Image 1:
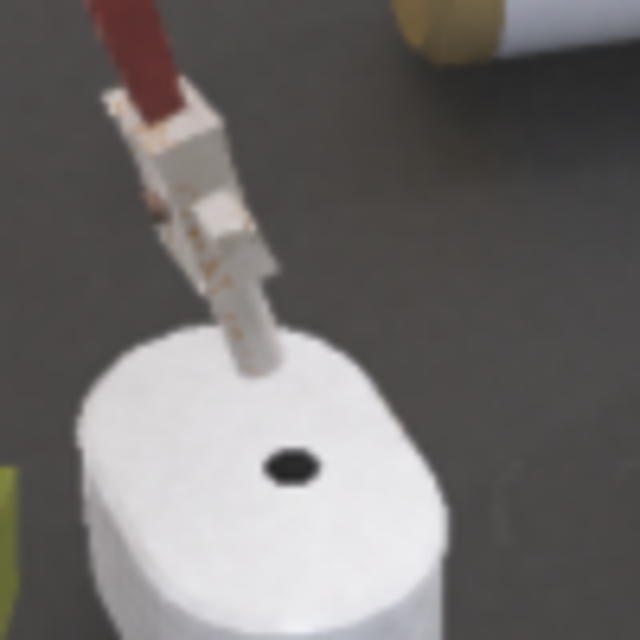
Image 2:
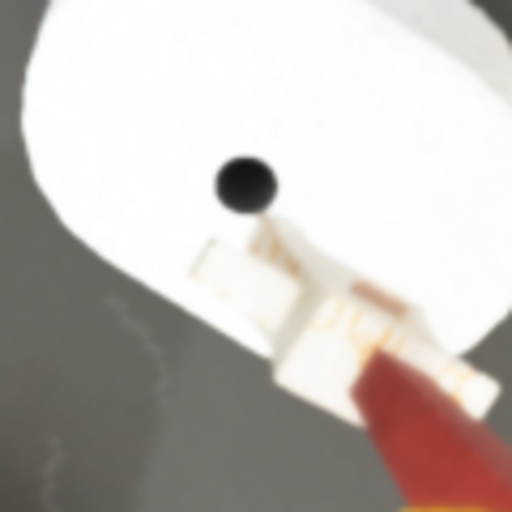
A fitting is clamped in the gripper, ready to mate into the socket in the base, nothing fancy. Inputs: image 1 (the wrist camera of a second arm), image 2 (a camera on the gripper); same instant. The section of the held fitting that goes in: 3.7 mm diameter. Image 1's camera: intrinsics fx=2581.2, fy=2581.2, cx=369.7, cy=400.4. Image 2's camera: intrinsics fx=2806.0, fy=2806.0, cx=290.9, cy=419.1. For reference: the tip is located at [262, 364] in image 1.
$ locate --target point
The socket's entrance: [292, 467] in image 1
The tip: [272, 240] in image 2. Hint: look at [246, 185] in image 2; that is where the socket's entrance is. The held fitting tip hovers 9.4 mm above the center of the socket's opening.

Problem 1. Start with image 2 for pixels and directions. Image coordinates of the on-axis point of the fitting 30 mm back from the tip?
[446, 455]

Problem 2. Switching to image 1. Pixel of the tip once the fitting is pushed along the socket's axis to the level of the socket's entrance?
[266, 461]

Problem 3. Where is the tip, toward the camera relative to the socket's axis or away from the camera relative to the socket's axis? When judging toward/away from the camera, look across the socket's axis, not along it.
Away

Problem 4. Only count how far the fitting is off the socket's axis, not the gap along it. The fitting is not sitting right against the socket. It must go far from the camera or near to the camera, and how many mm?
Near to the camera, by 1 mm.

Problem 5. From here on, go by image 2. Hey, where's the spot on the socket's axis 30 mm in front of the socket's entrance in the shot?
[221, 412]

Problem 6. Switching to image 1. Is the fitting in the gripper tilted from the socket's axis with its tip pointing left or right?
Right

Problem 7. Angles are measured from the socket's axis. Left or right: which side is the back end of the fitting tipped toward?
Left

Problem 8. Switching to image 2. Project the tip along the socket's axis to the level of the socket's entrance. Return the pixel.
[277, 177]

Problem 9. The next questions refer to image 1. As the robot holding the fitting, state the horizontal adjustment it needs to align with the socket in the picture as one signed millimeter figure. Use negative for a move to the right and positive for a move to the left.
-2 mm

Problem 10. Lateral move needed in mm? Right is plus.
2 mm

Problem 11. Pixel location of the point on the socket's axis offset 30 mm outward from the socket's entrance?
[281, 132]

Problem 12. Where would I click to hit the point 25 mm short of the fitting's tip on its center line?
[140, 58]

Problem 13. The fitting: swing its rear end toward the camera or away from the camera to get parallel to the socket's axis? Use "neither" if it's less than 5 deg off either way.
Toward

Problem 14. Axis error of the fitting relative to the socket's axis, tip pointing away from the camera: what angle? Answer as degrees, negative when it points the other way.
-8

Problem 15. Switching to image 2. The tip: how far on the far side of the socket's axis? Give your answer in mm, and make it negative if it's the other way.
-1

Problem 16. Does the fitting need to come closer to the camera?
No.
